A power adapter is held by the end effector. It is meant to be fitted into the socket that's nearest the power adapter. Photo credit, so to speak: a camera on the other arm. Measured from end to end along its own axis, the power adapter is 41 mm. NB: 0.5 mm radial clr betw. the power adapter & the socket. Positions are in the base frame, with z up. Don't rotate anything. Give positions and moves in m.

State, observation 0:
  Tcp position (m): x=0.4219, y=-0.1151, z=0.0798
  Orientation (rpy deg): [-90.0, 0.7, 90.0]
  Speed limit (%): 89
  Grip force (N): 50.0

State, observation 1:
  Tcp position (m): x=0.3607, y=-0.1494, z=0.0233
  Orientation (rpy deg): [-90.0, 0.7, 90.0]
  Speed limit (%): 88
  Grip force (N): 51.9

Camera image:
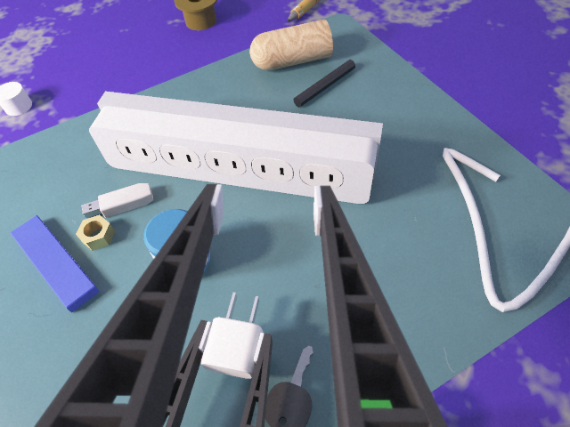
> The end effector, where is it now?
x=0.3607, y=-0.1494, z=0.0233
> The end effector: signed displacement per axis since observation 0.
x=-0.0612, y=-0.0343, z=-0.0565
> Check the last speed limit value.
88%
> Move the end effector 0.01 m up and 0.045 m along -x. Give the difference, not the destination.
x=-0.0450, y=0.0000, z=0.0100
